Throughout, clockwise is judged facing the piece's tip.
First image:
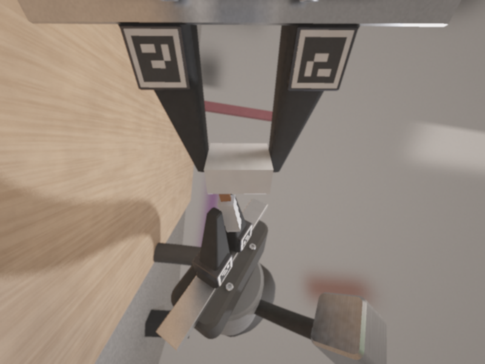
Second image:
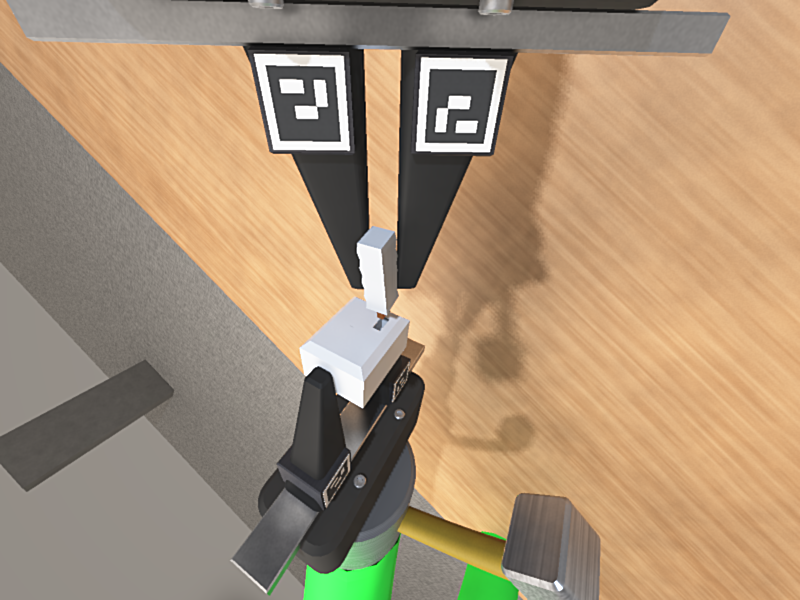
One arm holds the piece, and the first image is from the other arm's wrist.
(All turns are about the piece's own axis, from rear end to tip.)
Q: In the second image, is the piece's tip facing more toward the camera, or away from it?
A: Away
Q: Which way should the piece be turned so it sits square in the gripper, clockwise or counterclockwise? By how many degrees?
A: 27° clockwise
